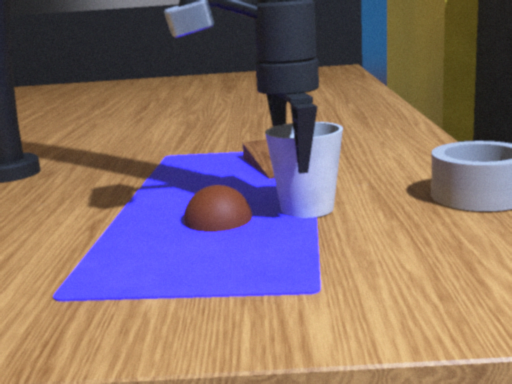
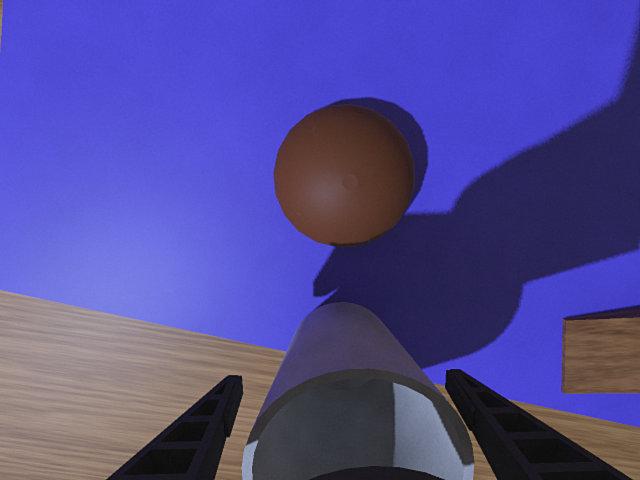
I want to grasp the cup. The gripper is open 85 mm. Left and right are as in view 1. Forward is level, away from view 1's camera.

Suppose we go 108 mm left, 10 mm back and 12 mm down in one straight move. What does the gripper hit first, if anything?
Nothing
